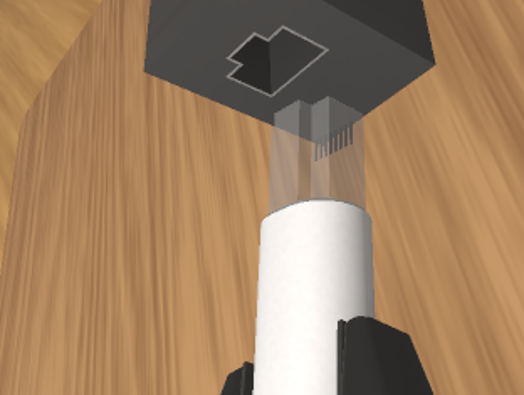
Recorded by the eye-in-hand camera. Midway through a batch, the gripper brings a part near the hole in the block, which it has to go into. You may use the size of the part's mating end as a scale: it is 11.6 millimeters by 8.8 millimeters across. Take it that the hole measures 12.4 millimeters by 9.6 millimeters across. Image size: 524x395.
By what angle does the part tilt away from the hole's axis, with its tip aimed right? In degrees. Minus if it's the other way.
4
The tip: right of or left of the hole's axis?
right
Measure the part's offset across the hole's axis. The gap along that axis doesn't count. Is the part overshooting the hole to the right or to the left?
right
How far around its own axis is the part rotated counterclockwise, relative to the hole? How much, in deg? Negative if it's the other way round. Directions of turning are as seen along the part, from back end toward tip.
-4
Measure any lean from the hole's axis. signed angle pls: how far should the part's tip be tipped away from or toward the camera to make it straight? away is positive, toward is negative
+5°
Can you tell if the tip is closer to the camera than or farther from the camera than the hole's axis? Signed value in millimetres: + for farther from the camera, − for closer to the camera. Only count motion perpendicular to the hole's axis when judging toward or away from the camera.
4.1
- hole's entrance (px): (276, 63)
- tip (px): (316, 119)
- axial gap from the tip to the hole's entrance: 7.2 mm
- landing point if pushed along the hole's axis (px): (313, 79)
